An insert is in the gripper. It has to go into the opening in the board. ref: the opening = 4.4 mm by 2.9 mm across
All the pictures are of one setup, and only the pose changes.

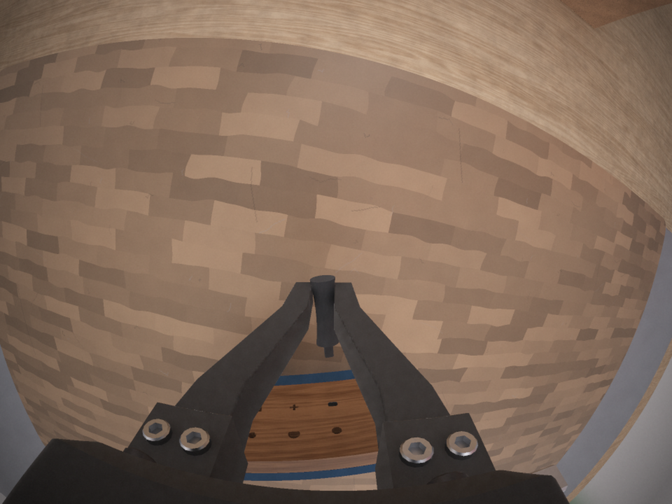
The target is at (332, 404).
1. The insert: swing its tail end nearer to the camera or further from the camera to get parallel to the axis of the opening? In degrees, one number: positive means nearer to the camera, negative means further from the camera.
-2.0
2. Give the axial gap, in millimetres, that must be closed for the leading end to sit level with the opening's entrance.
24.8 mm

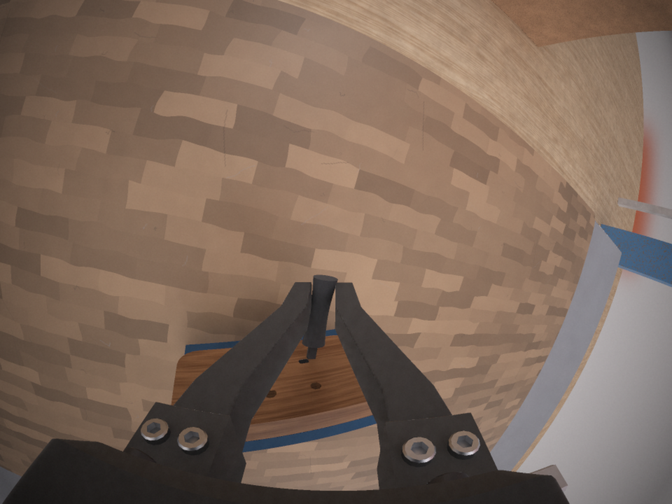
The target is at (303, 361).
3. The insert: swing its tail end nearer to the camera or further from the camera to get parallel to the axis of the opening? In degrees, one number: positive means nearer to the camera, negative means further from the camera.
3.3
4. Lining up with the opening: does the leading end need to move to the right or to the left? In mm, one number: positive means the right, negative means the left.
-3.2
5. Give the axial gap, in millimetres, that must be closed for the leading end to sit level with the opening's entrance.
1.1 mm

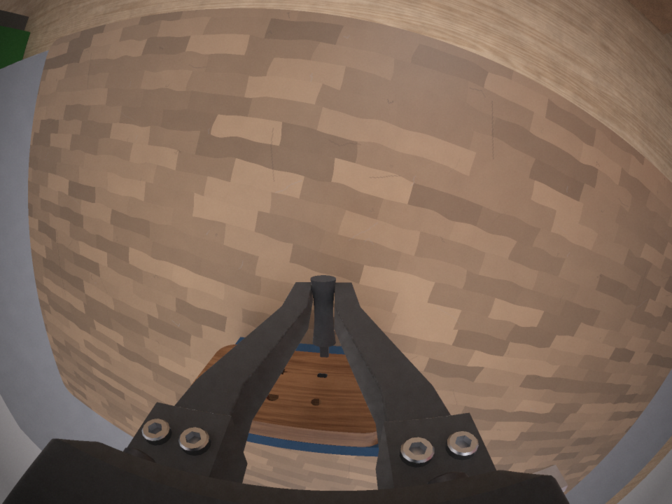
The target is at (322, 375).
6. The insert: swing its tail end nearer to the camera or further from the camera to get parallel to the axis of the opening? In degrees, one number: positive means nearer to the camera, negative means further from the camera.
0.0
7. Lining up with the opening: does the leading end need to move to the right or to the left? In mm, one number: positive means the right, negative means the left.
-1.2
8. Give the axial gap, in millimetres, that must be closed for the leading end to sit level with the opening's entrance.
8.0 mm

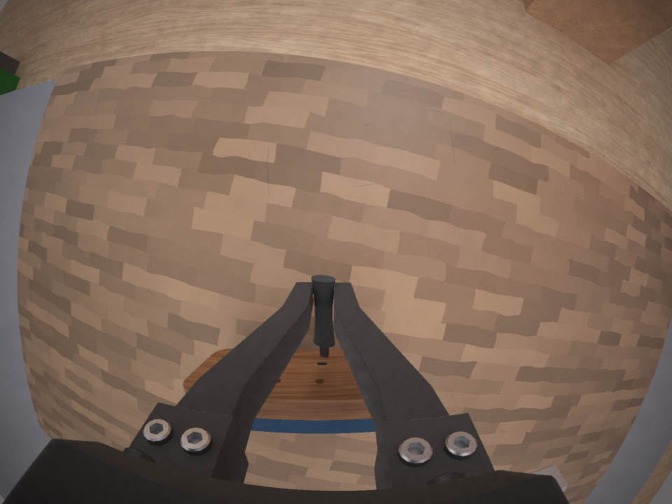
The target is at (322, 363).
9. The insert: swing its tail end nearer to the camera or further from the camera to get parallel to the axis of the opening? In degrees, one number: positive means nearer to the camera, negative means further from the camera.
-13.6
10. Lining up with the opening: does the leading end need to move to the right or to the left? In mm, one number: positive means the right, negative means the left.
-1.2
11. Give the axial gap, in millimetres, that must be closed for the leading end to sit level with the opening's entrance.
3.4 mm

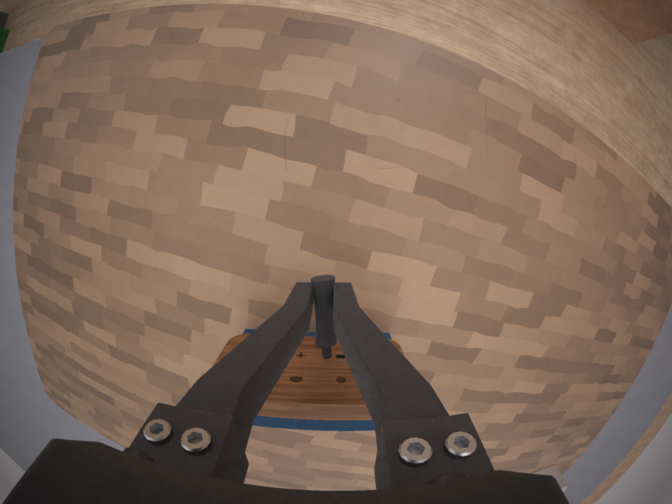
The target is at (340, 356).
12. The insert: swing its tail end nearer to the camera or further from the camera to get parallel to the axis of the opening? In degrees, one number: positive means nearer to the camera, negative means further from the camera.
0.2
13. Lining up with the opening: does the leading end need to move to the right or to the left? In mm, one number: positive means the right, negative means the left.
6.2
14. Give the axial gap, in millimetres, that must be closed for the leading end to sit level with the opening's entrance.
1.6 mm

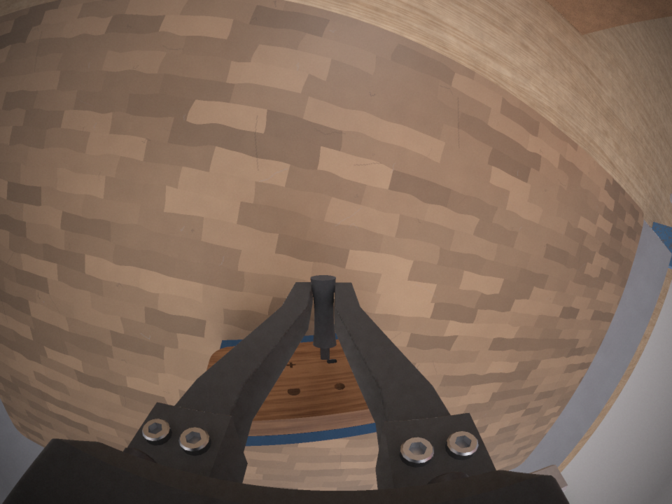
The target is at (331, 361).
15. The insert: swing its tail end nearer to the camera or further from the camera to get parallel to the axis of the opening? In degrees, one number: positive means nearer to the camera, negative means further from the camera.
4.1
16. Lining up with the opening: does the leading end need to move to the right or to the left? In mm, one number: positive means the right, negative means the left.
3.1
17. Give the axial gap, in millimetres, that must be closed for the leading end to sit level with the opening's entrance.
2.1 mm

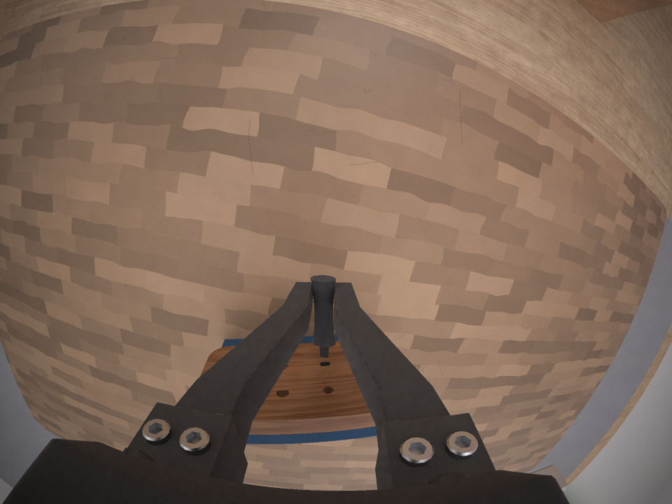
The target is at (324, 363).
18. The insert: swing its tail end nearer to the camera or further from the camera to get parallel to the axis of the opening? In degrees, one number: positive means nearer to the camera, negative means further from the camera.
1.0
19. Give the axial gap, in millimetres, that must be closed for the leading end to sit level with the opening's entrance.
2.9 mm

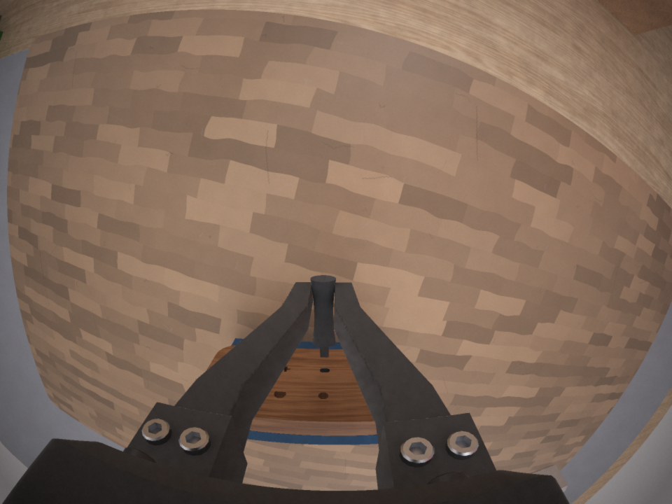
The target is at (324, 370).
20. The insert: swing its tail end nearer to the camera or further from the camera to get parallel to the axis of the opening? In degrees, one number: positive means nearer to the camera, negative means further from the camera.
0.0
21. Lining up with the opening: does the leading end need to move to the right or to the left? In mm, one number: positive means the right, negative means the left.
0.0
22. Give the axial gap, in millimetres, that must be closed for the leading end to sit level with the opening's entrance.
8.7 mm
